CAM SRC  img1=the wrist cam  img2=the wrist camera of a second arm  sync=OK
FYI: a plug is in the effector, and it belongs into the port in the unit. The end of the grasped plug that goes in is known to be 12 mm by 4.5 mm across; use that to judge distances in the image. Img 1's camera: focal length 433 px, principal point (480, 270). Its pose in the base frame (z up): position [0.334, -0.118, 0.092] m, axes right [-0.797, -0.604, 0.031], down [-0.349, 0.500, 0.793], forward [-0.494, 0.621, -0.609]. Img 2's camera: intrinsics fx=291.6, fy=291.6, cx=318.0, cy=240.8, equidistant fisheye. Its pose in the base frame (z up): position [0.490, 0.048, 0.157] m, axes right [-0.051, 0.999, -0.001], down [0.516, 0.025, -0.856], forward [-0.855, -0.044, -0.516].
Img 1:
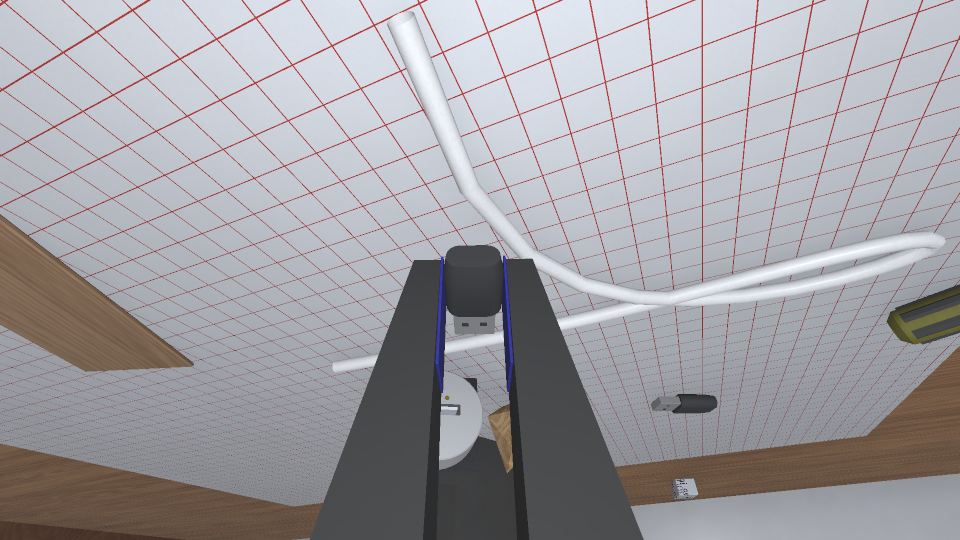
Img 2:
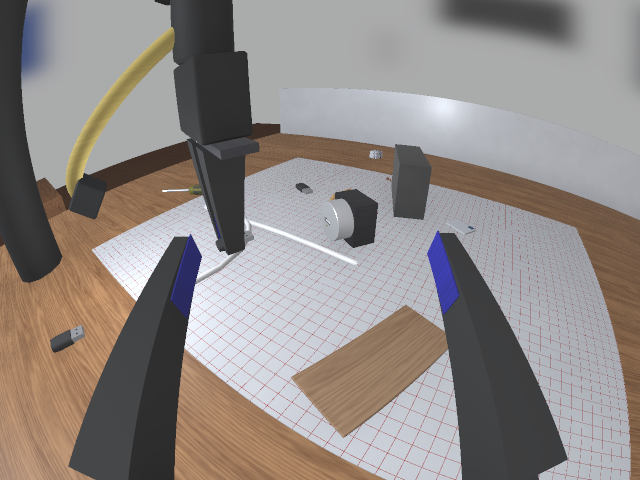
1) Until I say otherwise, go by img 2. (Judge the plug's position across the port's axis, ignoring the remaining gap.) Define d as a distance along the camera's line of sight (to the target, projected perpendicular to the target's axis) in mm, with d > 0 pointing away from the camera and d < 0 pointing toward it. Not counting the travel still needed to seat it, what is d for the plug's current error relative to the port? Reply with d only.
-1.3

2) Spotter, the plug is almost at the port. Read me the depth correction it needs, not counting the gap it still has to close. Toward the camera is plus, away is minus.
-1.3 mm

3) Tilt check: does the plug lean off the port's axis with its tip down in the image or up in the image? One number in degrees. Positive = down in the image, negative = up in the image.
-6

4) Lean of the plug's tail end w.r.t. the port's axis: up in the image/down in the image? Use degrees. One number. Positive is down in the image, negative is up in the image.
6

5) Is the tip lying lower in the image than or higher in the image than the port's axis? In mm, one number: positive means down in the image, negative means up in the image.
-2.2

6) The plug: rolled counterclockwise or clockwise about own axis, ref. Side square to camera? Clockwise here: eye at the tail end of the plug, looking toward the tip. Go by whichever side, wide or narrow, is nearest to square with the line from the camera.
Clockwise

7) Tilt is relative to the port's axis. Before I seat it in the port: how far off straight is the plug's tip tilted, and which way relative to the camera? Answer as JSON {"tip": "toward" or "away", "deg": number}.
{"tip": "away", "deg": 8}

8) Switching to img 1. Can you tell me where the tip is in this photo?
(474, 328)

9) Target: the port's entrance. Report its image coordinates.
(446, 409)

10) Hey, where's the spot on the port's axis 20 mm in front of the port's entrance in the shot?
(452, 392)

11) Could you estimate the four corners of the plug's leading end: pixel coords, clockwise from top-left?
(455, 322), (493, 321), (494, 334), (454, 334)

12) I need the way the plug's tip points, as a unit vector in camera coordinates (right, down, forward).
[0.00, 0.63, 0.78]

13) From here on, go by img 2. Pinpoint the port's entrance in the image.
(327, 220)

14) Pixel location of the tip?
(251, 234)

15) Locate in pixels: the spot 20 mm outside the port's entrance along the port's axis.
(308, 224)

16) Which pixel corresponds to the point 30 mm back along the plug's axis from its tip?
(221, 245)

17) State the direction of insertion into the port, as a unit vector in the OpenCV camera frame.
[0.91, -0.21, 0.35]

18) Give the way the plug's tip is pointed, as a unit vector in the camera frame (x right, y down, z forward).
[0.83, -0.32, 0.47]

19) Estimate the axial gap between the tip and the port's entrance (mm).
77.6 mm

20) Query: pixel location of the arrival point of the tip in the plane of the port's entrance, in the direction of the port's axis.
(327, 218)

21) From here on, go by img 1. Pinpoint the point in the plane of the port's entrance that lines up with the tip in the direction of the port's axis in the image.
(446, 415)
